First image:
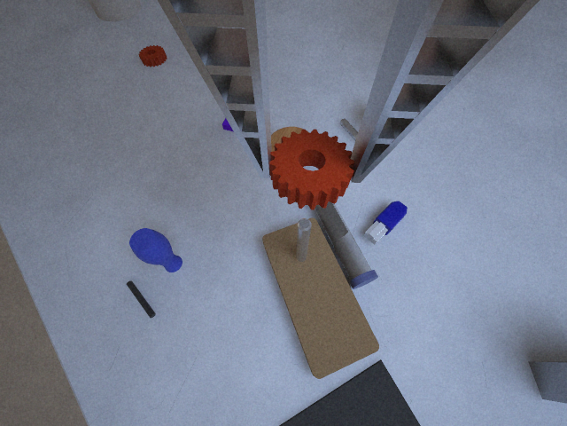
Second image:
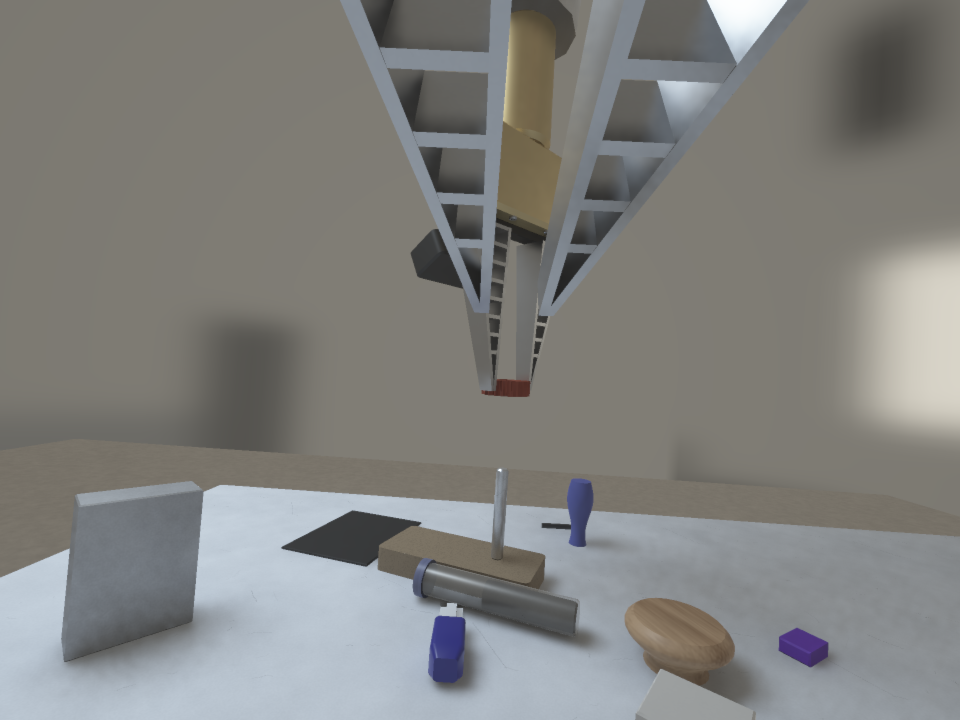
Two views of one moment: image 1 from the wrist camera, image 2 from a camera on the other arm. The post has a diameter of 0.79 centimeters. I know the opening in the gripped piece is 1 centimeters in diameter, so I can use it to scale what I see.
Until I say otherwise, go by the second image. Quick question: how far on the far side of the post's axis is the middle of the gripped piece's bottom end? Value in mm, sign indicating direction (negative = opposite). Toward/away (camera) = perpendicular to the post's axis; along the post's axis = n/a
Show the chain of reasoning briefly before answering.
The second image: bottom at (505, 394), post at (502, 468)
The first image: bottom at (309, 175), post at (304, 223)
Let g be the gap along the axis, d the offset away from the second image's camera, and s the offset to the right in the second image
s ≈ -1.2 mm
In the second image it looks 46.4 mm out along the axis: 0.98 g + 0.21 d = 46.4
In the first image it looks 19.3 mm out along the axis: 0.44 g - 0.65 d + 0.62 s = 19.3
Solving: g = 47.1 mm, d = 1.1 mm
So: 1.1
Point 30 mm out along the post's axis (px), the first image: (307, 195)
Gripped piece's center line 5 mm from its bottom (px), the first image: (310, 167)
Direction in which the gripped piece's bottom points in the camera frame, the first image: [-0.02, 0.49, 0.87]
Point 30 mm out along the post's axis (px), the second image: (505, 421)
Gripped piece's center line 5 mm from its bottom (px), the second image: (505, 387)
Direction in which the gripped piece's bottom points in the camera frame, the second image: [-0.05, 1.00, -0.01]
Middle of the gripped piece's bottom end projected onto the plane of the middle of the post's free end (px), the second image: (500, 468)
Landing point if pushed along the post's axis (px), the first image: (304, 226)
